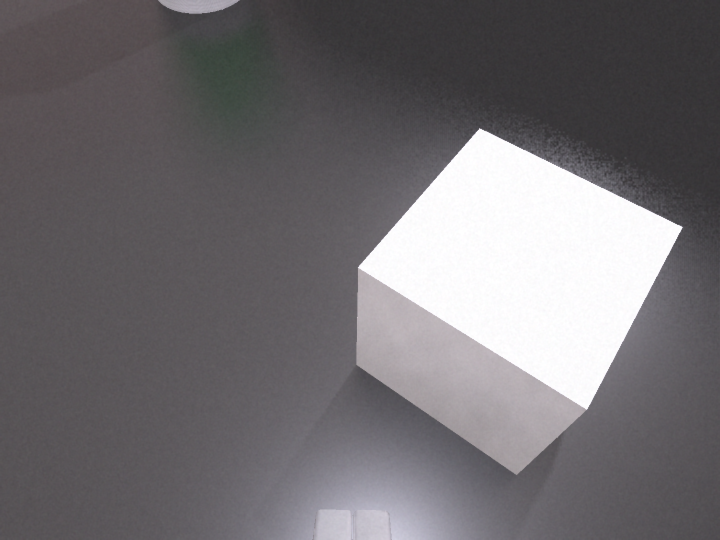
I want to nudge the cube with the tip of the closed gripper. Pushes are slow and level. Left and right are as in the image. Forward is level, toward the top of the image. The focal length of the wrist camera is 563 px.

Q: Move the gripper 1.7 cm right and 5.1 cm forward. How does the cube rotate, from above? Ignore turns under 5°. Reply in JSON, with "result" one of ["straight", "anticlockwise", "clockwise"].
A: {"result": "clockwise"}

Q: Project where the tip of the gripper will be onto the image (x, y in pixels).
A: [412, 340]

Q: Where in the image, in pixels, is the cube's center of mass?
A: [498, 304]

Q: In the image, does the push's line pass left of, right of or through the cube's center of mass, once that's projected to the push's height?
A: Left of it
